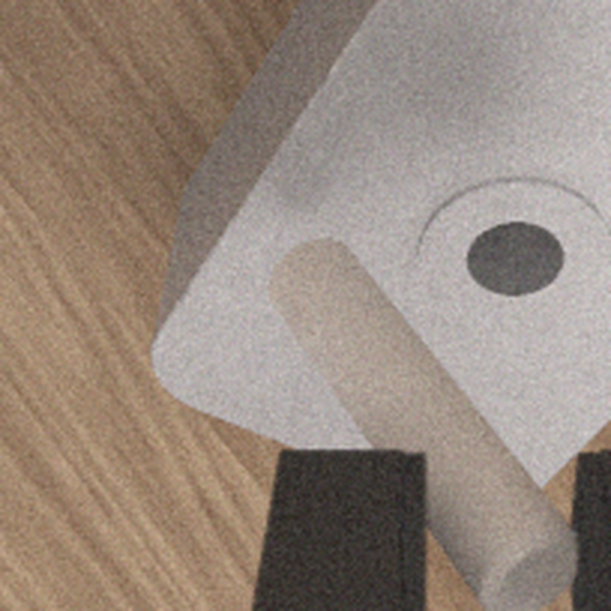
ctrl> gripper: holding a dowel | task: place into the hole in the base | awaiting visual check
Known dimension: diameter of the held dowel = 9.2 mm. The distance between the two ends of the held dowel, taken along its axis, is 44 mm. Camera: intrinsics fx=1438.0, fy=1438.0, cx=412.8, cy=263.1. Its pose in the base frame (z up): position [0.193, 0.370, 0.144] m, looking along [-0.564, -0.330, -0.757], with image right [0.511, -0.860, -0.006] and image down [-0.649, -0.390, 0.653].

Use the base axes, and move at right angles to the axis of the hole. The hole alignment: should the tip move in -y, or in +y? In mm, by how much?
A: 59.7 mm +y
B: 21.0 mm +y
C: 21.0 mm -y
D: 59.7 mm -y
C
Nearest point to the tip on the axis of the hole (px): (519, 316)
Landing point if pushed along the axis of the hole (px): (313, 216)

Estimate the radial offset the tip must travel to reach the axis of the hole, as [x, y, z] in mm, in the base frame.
[5.8, -21.0, 0.0]
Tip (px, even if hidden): (308, 272)
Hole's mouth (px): (515, 259)

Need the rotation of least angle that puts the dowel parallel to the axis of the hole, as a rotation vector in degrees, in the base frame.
[-22, -17, 0]

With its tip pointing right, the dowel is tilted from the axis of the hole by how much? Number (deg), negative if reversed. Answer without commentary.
-27.5

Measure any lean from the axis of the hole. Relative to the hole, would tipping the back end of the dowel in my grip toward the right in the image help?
No
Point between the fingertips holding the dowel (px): (499, 503)
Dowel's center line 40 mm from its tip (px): (514, 549)

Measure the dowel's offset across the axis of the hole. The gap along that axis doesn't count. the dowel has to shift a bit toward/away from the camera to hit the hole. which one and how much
away, 5.7 mm

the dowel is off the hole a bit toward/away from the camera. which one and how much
toward, 5.7 mm

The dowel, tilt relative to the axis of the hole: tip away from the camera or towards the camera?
Away
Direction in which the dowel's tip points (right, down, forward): [-0.46, -0.54, 0.71]
